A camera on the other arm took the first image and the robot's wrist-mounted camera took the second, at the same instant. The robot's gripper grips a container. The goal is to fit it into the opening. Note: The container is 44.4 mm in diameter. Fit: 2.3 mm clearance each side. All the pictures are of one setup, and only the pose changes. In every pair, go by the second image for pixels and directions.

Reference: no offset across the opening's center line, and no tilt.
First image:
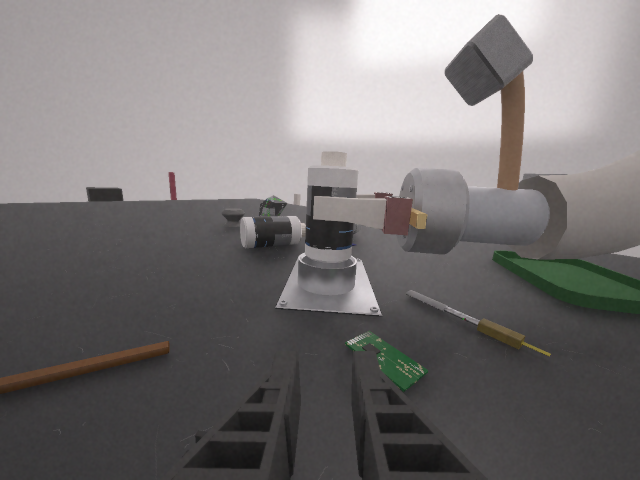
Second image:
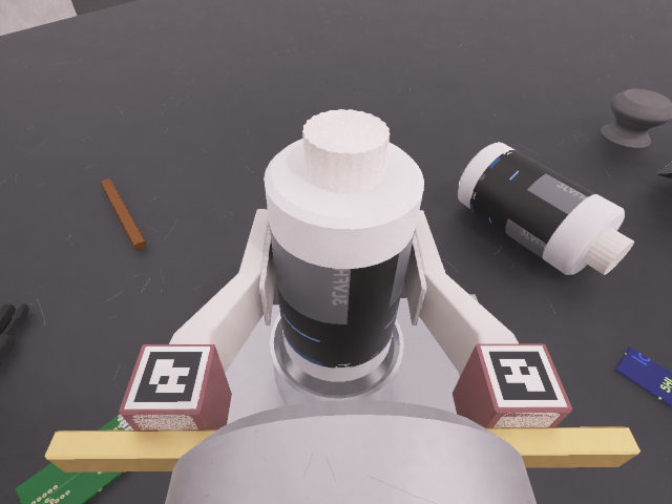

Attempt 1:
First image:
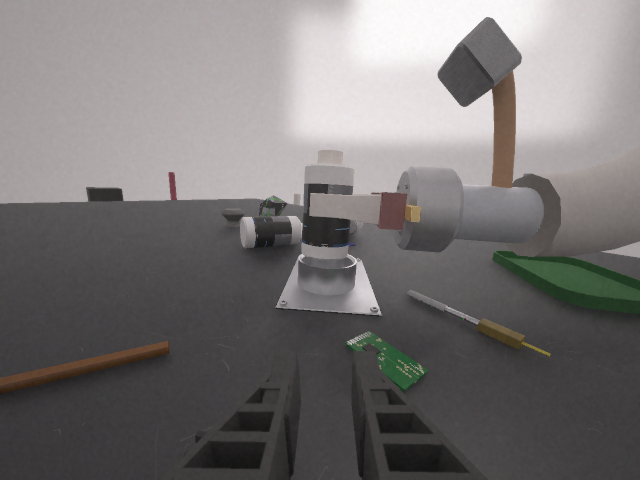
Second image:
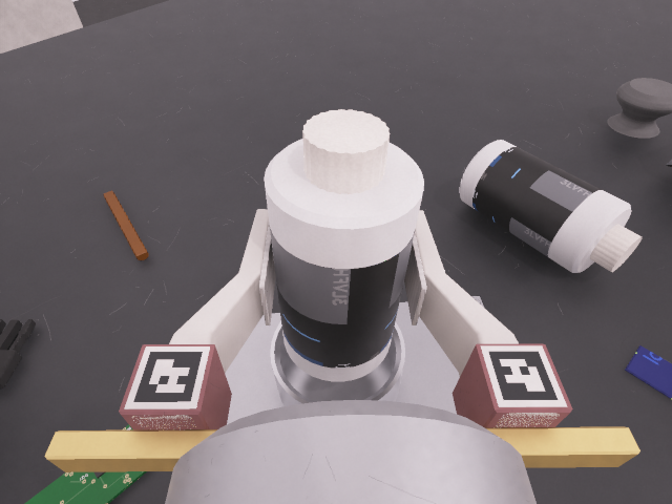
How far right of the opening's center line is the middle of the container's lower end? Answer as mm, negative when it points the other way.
-0.1
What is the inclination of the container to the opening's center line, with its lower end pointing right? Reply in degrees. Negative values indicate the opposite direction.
-2
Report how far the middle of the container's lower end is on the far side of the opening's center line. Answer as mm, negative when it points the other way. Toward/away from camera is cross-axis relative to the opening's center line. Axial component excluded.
3.3
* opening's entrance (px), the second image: [337, 346]

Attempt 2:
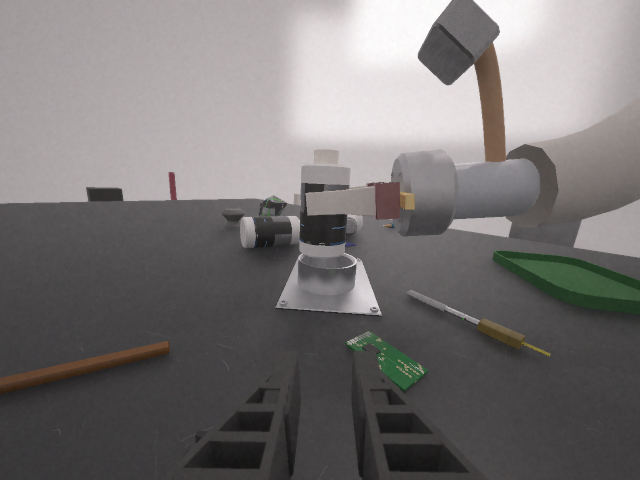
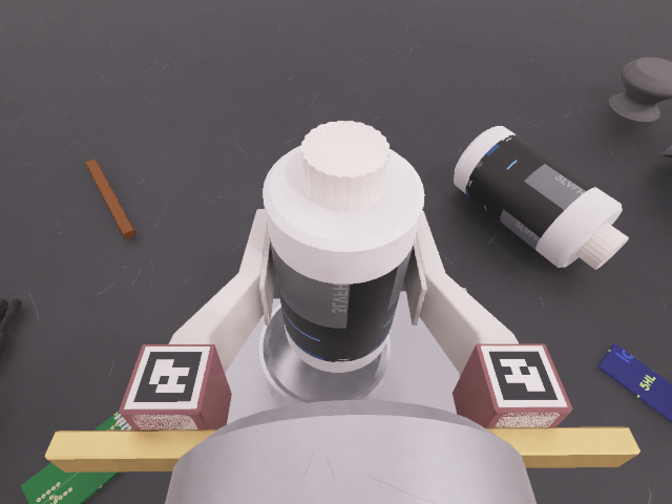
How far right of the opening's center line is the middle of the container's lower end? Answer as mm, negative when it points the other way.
5.0
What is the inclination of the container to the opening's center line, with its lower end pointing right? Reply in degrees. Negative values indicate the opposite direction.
0
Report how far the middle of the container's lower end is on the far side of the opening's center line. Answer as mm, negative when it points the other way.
6.5
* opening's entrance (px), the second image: [325, 342]

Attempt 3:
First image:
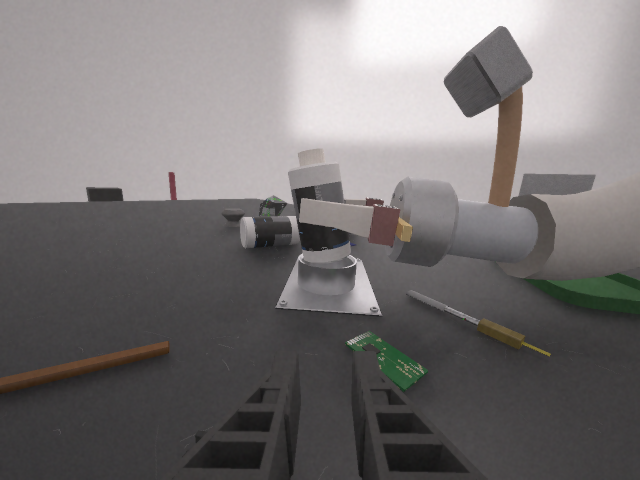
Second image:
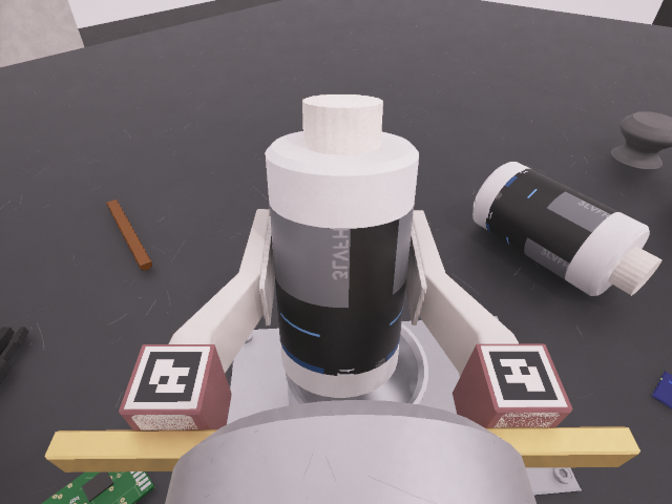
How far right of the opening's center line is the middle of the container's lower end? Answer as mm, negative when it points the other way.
-6.8
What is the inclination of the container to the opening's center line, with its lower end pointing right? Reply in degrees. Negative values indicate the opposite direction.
2
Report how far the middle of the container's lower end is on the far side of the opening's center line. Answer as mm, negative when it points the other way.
-1.0
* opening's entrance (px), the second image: [356, 361]

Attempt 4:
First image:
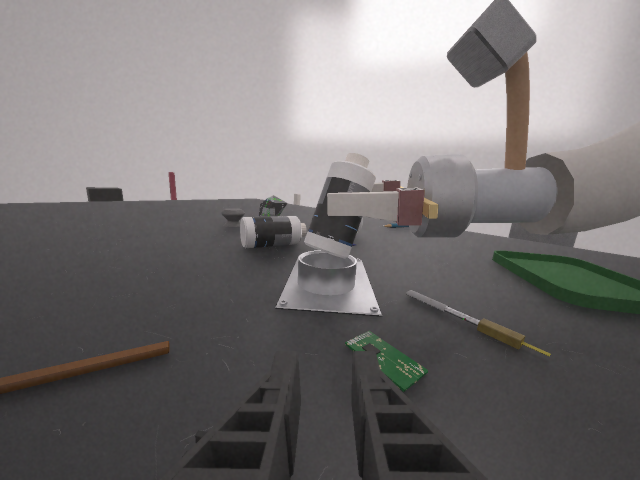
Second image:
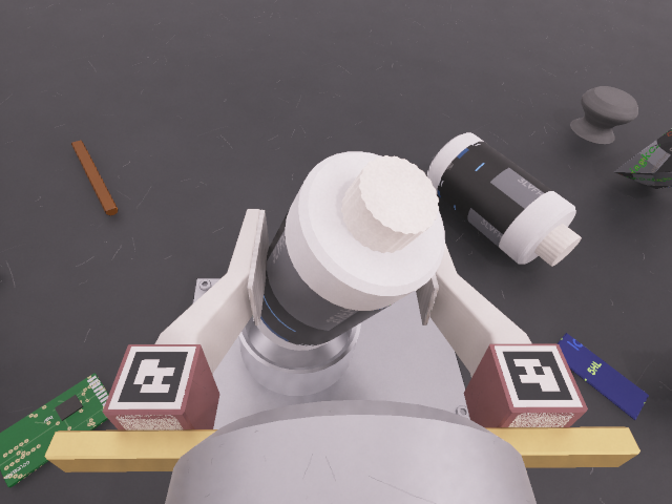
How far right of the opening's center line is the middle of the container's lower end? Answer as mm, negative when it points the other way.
-1.1
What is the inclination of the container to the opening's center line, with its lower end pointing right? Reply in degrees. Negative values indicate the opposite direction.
-15
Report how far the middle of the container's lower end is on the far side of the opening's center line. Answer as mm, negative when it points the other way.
2.5
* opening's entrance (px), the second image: [299, 314]
